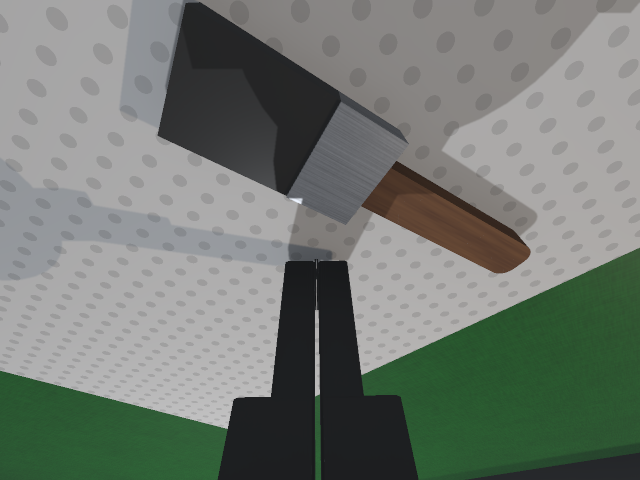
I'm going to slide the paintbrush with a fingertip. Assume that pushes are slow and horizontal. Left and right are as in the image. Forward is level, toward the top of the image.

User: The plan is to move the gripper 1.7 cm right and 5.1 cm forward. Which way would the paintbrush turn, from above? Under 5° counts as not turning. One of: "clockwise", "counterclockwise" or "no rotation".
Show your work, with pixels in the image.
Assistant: The push goes from (316, 266) to (361, 169).
In the image, it goes mostly up.
The center of mass is at (361, 173).
The push's line passes through the center of mass.
Pushing up, through the center of mass, slides it with almost no turn.
Answer: no rotation
